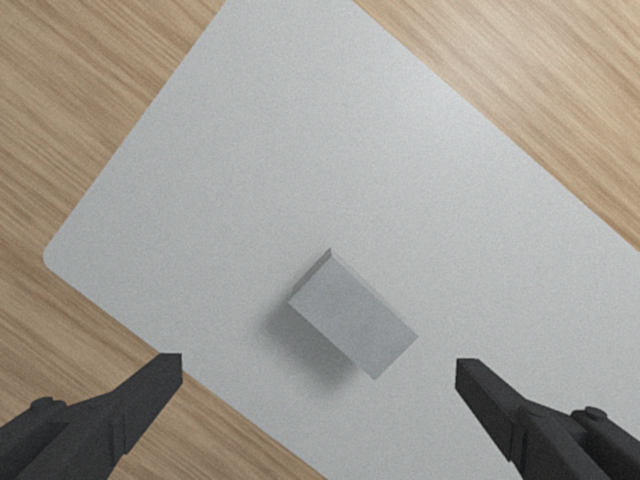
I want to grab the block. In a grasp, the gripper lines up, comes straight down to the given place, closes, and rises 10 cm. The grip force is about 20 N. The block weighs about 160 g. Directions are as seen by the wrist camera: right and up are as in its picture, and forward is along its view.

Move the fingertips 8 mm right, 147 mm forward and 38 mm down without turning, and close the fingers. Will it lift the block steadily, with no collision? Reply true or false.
false
